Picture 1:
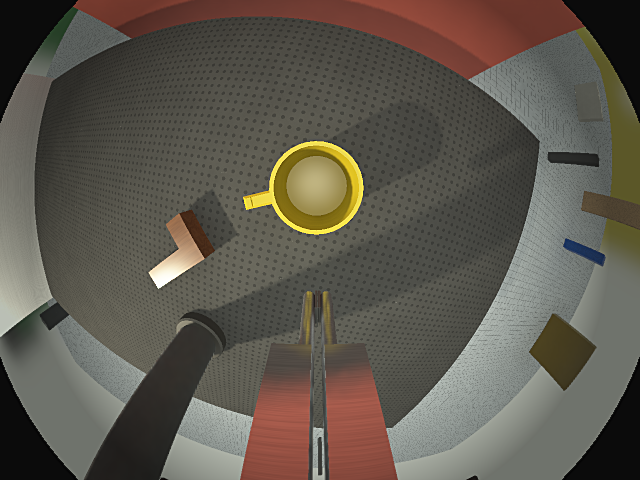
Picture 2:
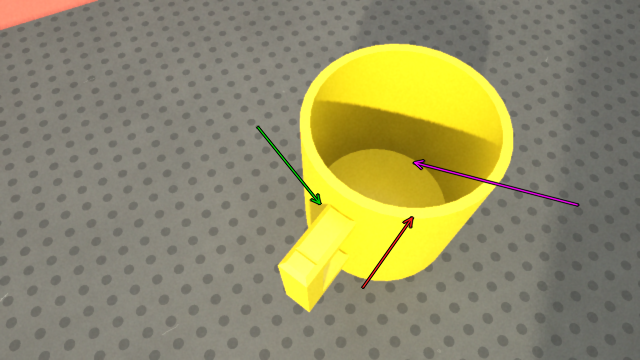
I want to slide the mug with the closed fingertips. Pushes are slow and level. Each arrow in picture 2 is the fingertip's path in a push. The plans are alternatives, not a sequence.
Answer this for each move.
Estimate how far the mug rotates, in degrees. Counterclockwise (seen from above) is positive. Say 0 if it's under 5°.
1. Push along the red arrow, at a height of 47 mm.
24
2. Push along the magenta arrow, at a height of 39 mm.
9
